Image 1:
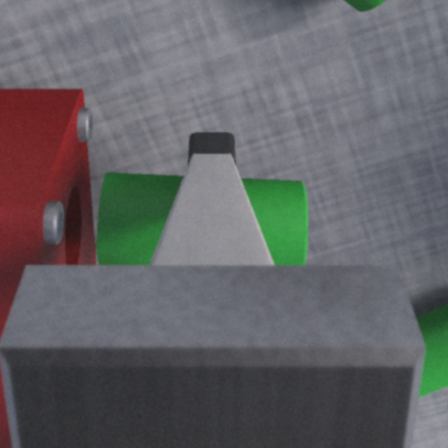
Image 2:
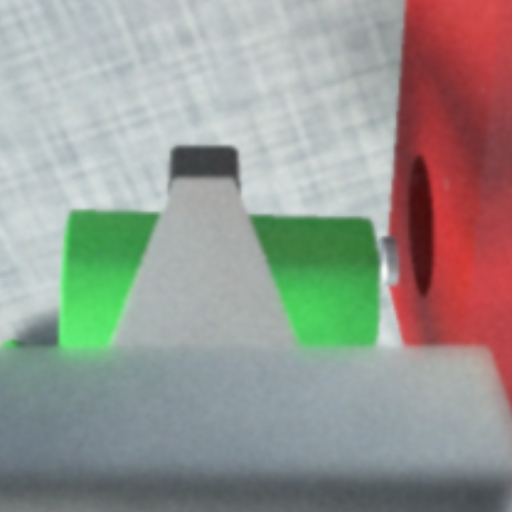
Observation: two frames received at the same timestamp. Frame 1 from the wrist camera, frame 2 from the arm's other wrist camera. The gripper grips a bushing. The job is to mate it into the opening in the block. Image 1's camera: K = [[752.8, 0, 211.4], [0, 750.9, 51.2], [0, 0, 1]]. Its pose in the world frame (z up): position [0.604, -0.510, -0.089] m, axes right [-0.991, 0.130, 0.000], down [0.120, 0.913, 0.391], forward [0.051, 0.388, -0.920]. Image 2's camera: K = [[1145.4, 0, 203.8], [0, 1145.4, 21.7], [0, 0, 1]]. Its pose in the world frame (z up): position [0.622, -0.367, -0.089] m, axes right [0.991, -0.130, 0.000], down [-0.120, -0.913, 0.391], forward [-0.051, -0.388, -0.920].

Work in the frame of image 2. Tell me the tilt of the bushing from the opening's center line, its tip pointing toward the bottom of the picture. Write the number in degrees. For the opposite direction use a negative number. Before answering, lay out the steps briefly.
Tip at (367, 288)
30 mm back along its center line: (81, 281)
If it were straight, that would be at (82, 288)
The difference has a component of 7.6 px toward the top of the picture
At about 9.81 px/mm, that's 7.6 / 9.81 = 0.8 mm
Its tail end leans asin(0.8 / 30) = 2° that way, so its tip points toward the bottom of the picture
Answer: 2
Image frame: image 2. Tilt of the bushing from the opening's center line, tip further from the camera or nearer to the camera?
further
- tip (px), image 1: (103, 218)
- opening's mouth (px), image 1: (73, 231)
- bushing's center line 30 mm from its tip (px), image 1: (292, 227)
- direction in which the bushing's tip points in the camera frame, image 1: [-1.00, -0.04, 0.00]
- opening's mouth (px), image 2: (420, 225)
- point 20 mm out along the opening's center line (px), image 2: (232, 225)
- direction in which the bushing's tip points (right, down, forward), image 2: [1.00, 0.03, 0.03]
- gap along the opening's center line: 5.8 mm
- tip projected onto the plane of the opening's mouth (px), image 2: (423, 288)
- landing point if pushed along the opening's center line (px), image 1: (67, 218)
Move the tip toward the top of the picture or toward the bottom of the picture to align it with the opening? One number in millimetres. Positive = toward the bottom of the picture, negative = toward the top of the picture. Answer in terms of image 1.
2.1
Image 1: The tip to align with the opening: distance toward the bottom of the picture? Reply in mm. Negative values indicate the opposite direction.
2.1
